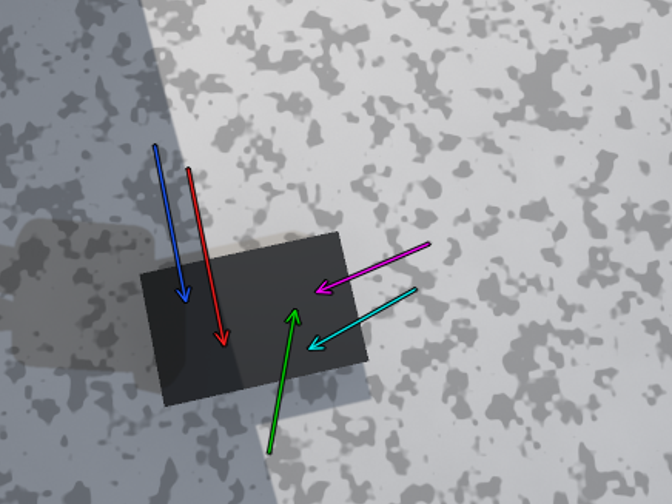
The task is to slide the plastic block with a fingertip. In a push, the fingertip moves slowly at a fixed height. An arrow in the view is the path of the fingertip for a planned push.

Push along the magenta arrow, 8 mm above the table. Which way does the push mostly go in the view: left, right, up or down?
left

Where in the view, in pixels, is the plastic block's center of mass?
[254, 317]

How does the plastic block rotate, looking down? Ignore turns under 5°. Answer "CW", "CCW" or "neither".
neither
